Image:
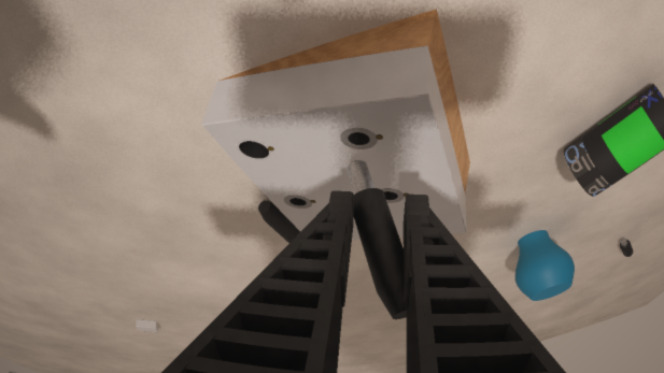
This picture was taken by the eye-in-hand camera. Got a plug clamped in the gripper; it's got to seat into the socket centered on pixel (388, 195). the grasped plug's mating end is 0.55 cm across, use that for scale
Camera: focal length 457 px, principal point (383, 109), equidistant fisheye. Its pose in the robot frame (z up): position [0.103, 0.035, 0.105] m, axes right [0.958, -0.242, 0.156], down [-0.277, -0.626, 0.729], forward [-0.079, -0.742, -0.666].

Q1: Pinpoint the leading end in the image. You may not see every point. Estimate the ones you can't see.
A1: (356, 164)
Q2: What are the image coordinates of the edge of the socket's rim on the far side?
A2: (388, 200)
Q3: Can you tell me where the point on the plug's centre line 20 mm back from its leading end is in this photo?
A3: (376, 228)
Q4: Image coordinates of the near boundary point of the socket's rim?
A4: (389, 191)
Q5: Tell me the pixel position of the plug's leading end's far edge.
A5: (356, 168)
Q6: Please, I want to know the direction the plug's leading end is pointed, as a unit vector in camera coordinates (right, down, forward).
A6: [-0.28, -0.71, 0.65]
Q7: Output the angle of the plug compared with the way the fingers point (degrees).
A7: 27
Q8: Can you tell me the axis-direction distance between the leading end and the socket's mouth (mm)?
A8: 8.1
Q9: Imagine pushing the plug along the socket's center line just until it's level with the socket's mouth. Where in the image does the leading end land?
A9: (358, 139)
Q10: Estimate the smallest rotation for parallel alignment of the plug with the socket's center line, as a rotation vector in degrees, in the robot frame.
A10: [-1, -20, 0]
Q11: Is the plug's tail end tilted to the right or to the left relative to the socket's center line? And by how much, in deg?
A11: 19° right
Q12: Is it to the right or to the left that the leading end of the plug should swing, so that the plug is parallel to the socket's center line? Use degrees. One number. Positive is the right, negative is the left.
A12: 19
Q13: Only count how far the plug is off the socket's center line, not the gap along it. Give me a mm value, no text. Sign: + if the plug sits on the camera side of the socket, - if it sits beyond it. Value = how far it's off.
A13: 31.2
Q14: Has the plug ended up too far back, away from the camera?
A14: No
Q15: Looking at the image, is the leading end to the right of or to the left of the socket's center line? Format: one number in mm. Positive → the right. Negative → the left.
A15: -10.4
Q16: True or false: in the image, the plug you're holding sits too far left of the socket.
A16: True
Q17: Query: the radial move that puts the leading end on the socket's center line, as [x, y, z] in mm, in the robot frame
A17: [0.7, -32.9, 0.0]
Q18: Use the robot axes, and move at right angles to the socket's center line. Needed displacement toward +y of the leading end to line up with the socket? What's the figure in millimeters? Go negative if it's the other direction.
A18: -32.9
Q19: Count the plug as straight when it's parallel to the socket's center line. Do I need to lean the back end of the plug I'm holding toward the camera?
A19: No.
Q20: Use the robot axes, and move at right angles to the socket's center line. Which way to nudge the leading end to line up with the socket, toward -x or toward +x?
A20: +x
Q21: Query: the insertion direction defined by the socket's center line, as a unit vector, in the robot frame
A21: [0.22, 0.00, -0.98]
